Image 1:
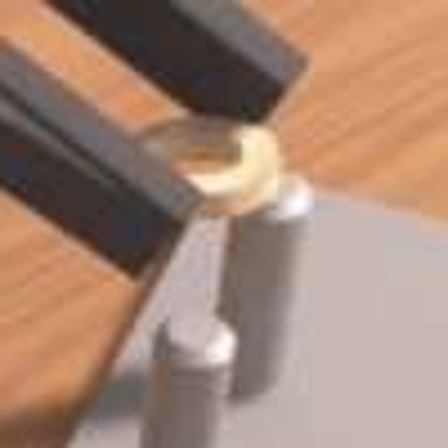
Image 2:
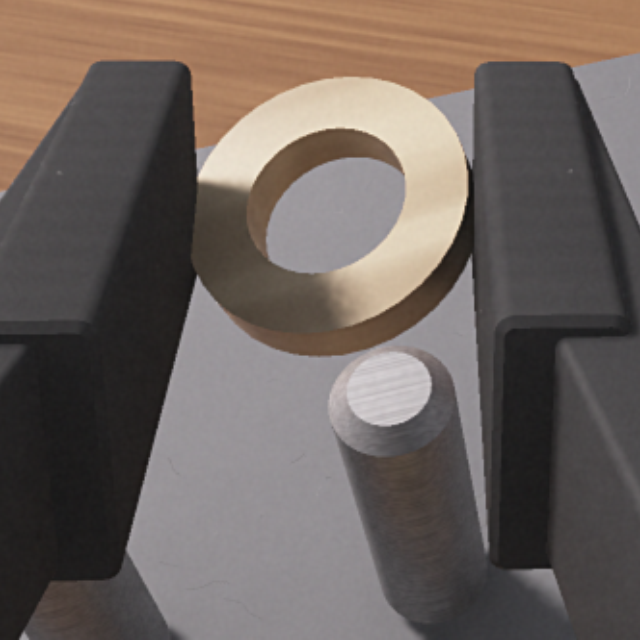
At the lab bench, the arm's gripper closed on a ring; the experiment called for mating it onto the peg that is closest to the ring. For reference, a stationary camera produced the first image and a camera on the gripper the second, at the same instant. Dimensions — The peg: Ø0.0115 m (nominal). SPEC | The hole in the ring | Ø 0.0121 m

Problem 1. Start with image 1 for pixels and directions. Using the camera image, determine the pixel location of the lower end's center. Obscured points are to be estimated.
x=199, y=182

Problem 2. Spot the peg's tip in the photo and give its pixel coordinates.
x=194, y=330

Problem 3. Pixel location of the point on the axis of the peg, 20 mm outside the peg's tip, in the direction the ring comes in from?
x=208, y=224

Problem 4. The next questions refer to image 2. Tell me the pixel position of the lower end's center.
x=343, y=226

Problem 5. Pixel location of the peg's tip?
x=389, y=388

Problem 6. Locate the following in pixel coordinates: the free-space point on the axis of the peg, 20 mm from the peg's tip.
x=356, y=253

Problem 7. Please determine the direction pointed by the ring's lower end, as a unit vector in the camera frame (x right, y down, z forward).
[0.18, 0.55, 0.82]

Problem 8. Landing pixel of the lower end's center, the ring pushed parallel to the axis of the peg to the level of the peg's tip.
x=388, y=410

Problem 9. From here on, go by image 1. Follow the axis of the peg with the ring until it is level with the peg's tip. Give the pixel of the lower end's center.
x=180, y=324

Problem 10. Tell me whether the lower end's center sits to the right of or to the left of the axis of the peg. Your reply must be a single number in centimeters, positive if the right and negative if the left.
-0.21

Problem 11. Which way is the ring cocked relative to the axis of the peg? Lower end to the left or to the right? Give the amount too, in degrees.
right, 5°

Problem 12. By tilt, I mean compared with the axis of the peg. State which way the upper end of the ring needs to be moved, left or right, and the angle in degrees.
Right, 5 degrees

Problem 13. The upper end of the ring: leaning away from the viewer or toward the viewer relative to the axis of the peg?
away

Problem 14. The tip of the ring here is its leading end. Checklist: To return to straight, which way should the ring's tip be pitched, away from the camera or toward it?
The tip should be pitched 11° away from the camera.

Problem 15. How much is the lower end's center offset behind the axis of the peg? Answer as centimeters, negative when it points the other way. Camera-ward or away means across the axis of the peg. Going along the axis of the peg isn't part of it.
0.10

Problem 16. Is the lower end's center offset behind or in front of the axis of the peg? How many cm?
behind, 0.10 cm

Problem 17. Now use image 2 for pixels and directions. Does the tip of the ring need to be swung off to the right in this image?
No.

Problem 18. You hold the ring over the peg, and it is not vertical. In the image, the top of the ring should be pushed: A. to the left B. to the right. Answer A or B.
B
